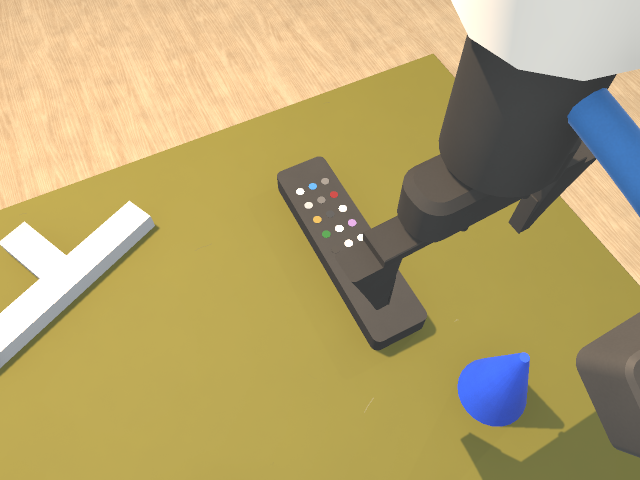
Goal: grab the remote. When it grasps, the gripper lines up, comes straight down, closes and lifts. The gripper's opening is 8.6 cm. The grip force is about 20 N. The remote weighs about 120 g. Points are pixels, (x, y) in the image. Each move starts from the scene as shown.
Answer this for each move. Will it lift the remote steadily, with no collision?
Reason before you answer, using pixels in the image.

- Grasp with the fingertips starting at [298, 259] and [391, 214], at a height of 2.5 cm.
Way in: clear.
Between the pads: nothing. They close 0.6 cm short of it.
Answer: No

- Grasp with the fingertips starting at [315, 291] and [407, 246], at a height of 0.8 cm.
Way in: clear.
The fingers overlap it by 1.1 cm from their tips.
Width at the pads: 4.6 cm
Once gripped, the pads press on it head-on.
Weight: about 120 g
Center of mass: [345, 245], 2.4 cm horizontally from the middle of where it's gripped
The pads can hold that.
Answer: Yes

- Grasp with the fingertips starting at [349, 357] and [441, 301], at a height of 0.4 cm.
Way in: clear.
The fingers overlap it by 1.5 cm from their tips.
Width at the pads: 4.6 cm
Once gripped, the pads press on it head-on.
Weight: about 120 g
Center of mass: [345, 245], 8.0 cm horizontally from the middle of where it's gripped
The pads can hold that.
Answer: Yes

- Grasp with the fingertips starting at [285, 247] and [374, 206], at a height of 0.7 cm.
Way in: clear.
The fingers overlap it by 1.2 cm from their tips.
Width at the pads: 4.6 cm
Once gripped, the pads press on it head-on.
Weight: about 120 g
Center of mass: [345, 245], 2.4 cm horizontally from the middle of where it's gripped
The pads can hold that.
Answer: Yes

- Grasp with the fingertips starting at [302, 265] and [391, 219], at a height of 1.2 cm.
Way in: clear.
The fingers overlap it by 0.7 cm from their tips.
Width at the pads: 4.6 cm
Once gripped, the pads press on it head-on.
Weight: about 120 g
Center of mass: [345, 245], 0.0 cm horizontally from the middle of where it's gripped
The pads can hold that.
Answer: Yes

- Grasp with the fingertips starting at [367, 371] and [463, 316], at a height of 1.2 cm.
Way in: clear.
Between the pads: nothing. They close 0.6 cm to the side of it.
Answer: No
